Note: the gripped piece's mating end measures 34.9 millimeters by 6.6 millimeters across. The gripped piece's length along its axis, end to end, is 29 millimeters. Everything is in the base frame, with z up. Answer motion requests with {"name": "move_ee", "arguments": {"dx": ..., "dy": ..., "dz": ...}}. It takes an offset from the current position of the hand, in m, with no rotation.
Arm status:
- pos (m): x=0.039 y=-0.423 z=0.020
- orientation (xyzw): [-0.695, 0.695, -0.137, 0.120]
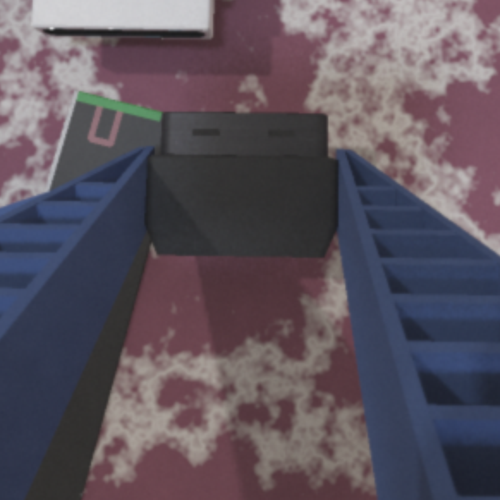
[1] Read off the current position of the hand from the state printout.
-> x=0.039 y=-0.423 z=0.020
